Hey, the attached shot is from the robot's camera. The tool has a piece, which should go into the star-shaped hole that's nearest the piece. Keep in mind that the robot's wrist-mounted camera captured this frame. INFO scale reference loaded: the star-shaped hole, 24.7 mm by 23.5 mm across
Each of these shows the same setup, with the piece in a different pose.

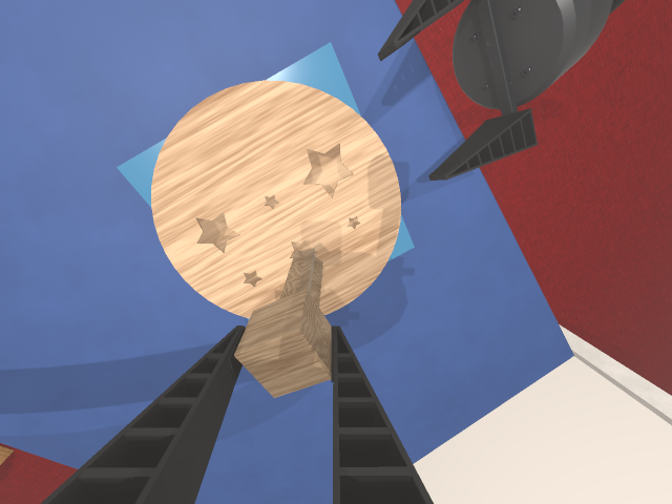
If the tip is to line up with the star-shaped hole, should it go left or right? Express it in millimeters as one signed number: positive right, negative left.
-3.4

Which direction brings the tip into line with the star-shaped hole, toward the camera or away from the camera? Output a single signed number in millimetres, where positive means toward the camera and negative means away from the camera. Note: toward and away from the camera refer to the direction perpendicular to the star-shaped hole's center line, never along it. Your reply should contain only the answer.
1.8

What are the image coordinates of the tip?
[307, 259]

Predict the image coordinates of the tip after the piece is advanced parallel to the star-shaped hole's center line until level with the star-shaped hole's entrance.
[306, 252]

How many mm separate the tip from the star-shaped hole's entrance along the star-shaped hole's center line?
Hard to tell at this size: probably 10 to 33 mm. A closer look would help.

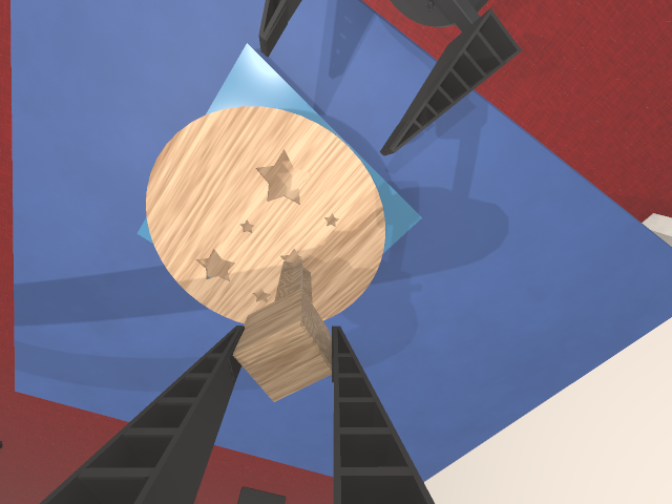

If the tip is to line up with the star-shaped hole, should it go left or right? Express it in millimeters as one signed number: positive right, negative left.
-3.4

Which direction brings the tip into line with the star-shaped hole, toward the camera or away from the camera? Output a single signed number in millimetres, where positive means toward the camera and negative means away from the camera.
-1.7

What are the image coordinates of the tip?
[295, 270]

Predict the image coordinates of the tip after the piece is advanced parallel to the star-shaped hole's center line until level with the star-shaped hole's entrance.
[298, 260]

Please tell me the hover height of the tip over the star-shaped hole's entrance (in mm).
17.7 mm

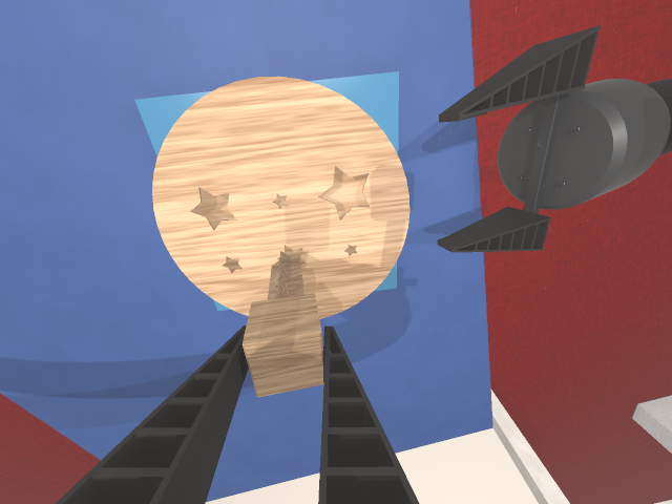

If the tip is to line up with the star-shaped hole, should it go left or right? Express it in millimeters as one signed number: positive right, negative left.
2.4

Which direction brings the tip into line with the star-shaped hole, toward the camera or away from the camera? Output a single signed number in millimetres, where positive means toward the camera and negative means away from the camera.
0.9

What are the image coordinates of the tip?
[287, 263]

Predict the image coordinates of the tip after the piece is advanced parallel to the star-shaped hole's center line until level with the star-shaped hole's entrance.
[289, 257]

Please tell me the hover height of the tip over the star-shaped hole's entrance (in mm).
10.7 mm

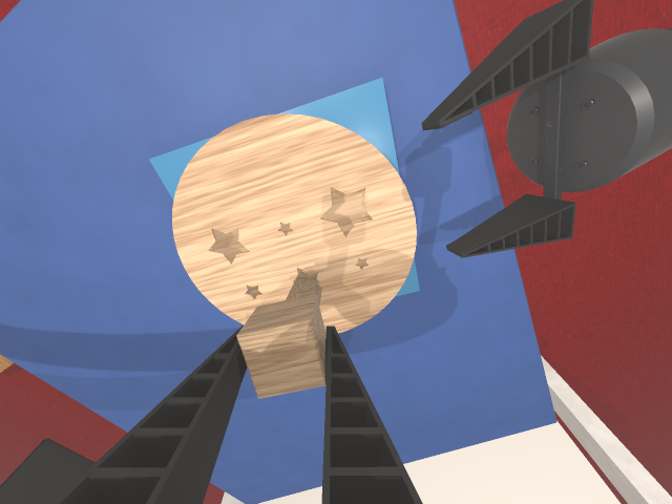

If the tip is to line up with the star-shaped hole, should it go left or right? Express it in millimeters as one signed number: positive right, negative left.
-2.4

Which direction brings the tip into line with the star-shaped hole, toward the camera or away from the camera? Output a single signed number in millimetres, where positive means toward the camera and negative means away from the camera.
-2.7

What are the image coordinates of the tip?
[308, 282]

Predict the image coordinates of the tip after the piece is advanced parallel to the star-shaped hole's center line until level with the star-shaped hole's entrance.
[309, 275]

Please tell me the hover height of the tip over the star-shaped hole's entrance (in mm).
11.1 mm

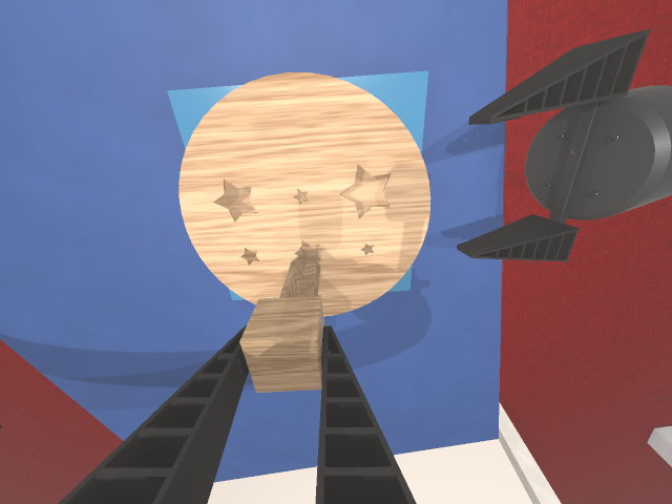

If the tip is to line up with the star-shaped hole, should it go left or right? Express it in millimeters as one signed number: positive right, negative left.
0.1

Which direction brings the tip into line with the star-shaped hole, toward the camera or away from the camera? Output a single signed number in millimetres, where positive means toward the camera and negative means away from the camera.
0.0

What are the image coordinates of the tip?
[307, 259]

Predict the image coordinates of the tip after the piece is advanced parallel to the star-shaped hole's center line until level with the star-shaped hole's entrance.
[308, 252]

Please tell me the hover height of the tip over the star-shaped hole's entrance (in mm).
13.0 mm

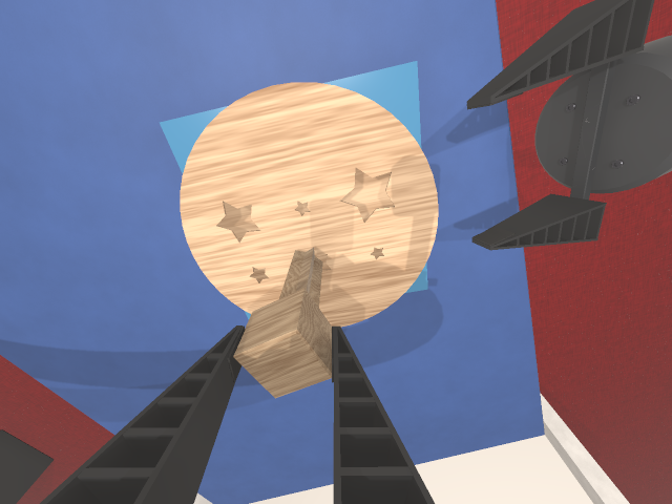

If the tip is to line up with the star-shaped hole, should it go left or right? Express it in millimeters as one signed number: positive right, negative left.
8.6

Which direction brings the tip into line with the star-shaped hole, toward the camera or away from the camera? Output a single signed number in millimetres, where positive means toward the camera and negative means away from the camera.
-4.3

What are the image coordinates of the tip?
[307, 259]

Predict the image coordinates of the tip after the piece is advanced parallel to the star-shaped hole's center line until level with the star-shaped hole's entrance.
[307, 257]

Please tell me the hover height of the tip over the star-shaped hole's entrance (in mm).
3.6 mm

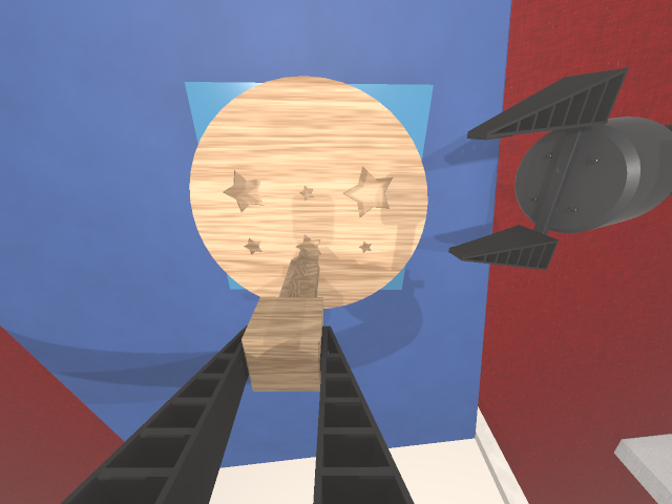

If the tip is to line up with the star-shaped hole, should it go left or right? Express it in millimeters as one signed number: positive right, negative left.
0.0

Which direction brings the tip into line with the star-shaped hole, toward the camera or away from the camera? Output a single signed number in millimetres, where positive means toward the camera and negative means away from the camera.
0.0

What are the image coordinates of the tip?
[306, 259]

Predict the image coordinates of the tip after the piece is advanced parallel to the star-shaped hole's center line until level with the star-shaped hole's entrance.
[309, 246]

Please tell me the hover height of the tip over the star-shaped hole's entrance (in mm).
24.9 mm

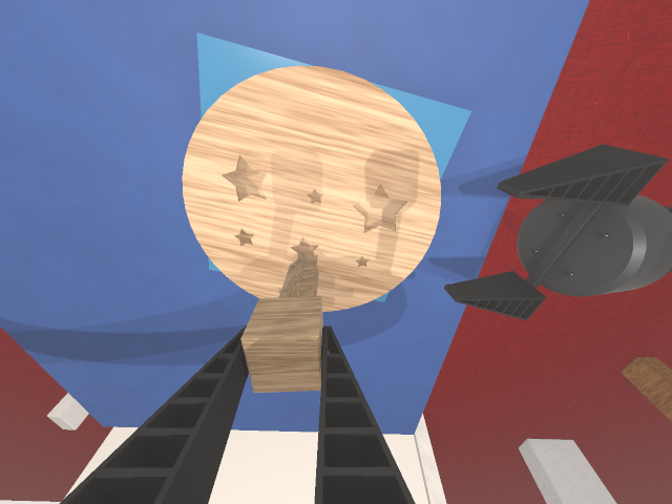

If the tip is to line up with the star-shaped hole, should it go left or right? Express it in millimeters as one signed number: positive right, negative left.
-2.9

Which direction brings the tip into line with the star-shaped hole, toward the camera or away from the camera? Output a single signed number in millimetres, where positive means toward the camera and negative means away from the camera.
4.3

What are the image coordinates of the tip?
[305, 264]

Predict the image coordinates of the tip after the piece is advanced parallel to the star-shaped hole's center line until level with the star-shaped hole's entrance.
[307, 255]

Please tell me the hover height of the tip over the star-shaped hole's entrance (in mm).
13.1 mm
